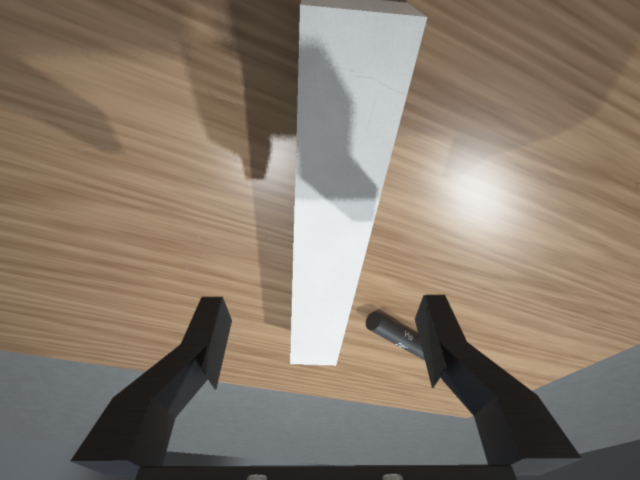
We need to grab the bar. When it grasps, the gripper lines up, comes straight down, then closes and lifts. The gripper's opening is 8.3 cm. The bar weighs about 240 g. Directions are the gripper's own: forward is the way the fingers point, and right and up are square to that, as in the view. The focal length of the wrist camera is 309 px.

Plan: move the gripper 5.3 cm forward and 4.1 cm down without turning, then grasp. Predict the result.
It's held firmly, and lifts cleanly.

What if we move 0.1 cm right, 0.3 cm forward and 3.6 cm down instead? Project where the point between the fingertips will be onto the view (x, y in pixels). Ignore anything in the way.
(325, 342)

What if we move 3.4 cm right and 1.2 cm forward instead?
(396, 286)

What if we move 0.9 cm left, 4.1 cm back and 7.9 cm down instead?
(307, 462)

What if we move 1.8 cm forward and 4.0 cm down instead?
(323, 320)

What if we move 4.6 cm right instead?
(429, 307)

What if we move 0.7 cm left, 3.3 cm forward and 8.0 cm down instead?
(313, 332)

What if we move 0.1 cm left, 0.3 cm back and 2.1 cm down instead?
(321, 339)
